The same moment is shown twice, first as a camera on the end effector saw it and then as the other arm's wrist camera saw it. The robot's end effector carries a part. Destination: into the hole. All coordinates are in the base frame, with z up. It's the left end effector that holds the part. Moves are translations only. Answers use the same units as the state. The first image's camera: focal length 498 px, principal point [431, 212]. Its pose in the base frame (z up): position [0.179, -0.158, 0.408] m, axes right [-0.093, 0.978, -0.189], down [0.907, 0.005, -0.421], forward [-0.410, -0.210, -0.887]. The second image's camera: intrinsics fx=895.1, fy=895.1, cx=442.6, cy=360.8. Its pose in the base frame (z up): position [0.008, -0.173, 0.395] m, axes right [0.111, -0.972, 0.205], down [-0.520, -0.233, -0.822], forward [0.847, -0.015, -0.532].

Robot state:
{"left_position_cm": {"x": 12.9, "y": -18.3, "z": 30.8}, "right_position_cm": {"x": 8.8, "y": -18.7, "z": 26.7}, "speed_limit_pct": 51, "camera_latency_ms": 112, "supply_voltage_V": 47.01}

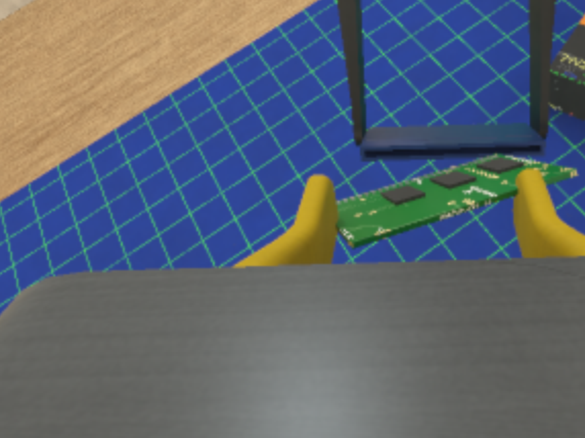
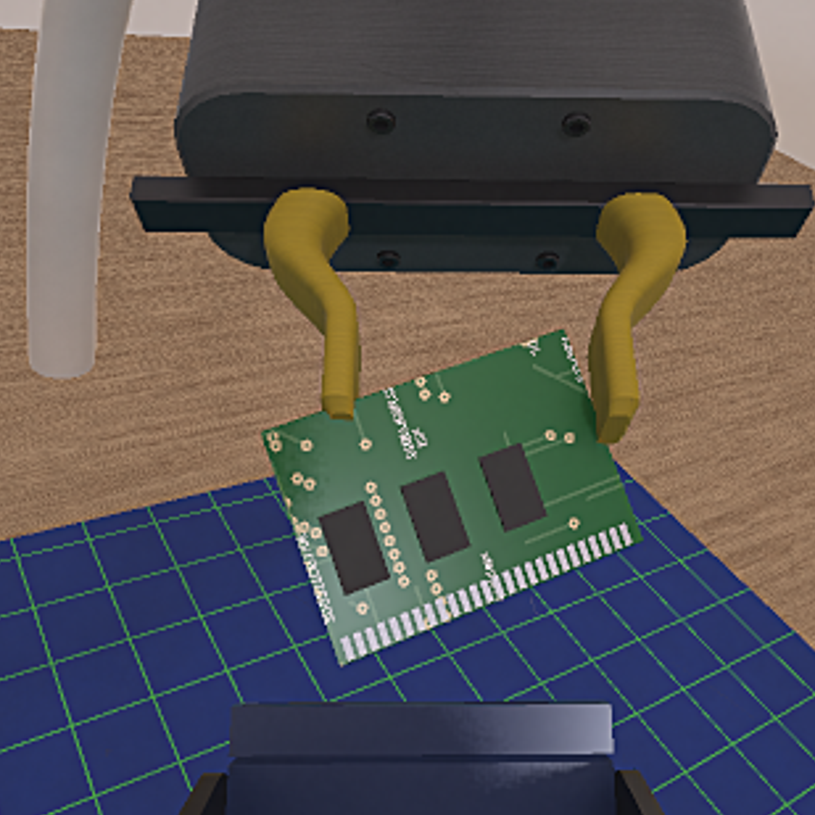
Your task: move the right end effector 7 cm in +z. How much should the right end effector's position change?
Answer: {"x": 0.0, "y": 0.0, "z": 7.0}

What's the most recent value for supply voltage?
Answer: 47.01 V
